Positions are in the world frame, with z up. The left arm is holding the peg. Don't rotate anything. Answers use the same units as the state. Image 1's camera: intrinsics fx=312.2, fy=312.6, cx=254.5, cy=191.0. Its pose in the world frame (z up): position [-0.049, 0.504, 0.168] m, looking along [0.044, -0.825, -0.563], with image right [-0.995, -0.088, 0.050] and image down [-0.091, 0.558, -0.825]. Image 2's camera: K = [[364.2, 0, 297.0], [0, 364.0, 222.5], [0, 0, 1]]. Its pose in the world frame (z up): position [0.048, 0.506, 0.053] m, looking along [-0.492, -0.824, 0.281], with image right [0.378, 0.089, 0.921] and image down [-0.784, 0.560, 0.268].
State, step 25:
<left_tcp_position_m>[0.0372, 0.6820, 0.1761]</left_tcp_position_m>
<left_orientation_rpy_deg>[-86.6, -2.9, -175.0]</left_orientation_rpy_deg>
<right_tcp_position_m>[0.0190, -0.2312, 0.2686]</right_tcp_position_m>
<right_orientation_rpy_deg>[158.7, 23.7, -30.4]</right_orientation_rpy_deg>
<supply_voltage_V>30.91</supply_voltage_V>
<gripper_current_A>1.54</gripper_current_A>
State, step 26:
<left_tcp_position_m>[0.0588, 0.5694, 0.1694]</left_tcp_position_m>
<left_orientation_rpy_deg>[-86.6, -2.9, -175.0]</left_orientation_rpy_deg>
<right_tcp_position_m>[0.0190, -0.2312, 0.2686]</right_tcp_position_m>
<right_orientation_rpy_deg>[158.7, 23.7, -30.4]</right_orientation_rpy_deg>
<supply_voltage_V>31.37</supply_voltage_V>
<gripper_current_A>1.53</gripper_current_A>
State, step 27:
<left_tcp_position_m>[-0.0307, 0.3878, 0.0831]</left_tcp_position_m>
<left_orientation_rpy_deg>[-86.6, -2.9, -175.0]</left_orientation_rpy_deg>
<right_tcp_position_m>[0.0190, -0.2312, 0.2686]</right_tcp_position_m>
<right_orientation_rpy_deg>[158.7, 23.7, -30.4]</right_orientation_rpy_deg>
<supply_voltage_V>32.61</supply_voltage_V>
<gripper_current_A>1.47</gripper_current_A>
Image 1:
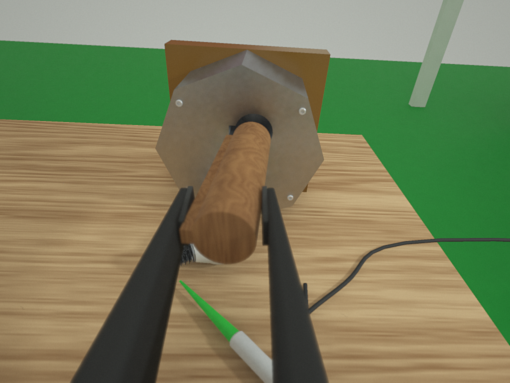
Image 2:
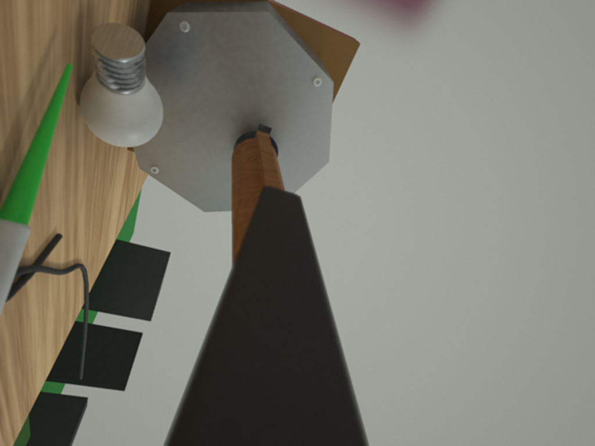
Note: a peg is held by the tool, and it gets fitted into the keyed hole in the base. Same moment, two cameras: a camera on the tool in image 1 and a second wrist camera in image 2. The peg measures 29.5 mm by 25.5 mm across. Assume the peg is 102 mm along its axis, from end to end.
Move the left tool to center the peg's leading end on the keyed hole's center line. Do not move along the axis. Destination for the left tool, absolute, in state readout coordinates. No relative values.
[-0.0315, 0.3878, 0.0840]
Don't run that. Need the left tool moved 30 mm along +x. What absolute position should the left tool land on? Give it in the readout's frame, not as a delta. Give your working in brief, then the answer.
Now at [-0.0307, 0.3878, 0.0831]
Move by [0.0300, 0.0000, 0.0000]
x: -0.0307 + 0.0300 = -0.0007
y: 0.3878 + 0.0000 = 0.3878
z: 0.0831 + 0.0000 = 0.0831
Answer: [-0.0007, 0.3878, 0.0831]
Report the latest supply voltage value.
32.61 V
